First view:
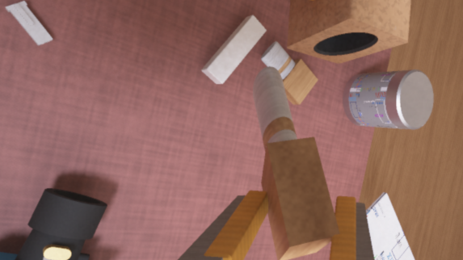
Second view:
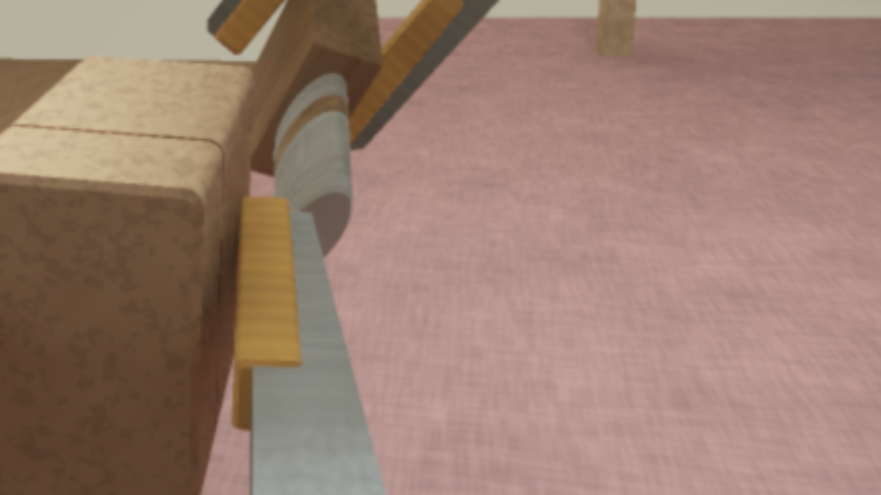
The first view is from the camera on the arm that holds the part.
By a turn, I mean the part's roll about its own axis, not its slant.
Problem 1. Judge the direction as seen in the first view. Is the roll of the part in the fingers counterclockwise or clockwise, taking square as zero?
Clockwise
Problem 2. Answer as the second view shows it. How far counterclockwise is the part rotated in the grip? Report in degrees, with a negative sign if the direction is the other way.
14
